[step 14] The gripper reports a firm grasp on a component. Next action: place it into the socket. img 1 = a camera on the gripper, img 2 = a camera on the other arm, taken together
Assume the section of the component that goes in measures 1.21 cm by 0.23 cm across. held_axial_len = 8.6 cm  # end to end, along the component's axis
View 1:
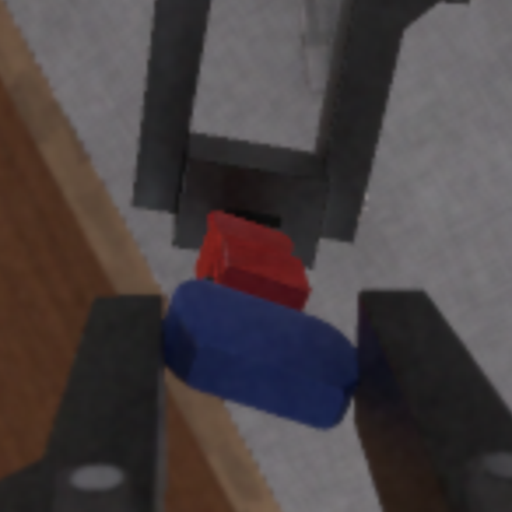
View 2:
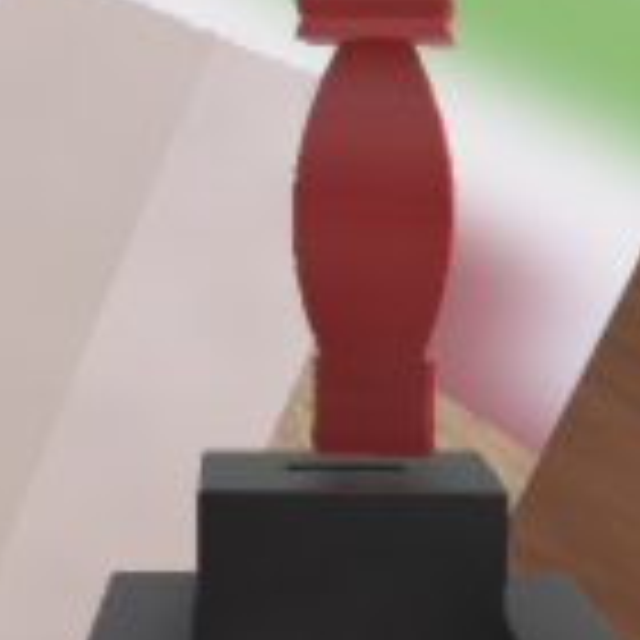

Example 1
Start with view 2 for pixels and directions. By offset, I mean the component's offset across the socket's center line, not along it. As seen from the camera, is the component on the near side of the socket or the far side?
far
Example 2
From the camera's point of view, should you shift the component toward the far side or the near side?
The near side
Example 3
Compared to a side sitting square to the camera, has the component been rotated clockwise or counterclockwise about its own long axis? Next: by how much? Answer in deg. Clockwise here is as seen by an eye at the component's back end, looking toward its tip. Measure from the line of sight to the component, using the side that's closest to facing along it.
clockwise, 4.7°
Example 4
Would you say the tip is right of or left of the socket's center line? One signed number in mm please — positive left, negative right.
-2.7
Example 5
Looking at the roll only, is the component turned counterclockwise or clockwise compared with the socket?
clockwise
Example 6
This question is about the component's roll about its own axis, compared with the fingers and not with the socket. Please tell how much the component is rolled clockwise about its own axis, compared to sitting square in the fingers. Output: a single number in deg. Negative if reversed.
20.5
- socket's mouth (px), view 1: [252, 217]
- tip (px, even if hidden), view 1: [237, 224]
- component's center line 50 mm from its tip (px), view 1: [251, 302]
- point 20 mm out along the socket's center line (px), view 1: [258, 245]
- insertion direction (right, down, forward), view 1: [0.02, -0.34, 0.94]
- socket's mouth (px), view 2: [344, 467]
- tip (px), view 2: [372, 453]
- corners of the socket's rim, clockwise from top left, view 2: [282, 464], [405, 464], [407, 470], [283, 470]
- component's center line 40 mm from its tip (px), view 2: [377, 47]
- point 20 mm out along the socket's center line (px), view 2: [347, 264]
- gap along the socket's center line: 1.1 mm
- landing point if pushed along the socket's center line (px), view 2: [371, 464]
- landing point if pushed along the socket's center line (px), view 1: [237, 223]
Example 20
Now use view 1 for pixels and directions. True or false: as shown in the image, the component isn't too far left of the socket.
False
